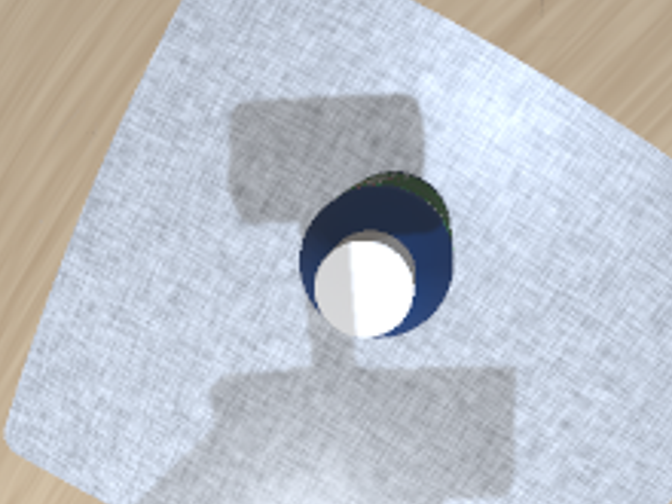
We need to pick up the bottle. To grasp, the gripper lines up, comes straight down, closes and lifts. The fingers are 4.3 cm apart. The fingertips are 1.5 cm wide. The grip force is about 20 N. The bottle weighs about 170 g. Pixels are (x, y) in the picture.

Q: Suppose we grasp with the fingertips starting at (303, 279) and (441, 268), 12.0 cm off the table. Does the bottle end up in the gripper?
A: Yes.
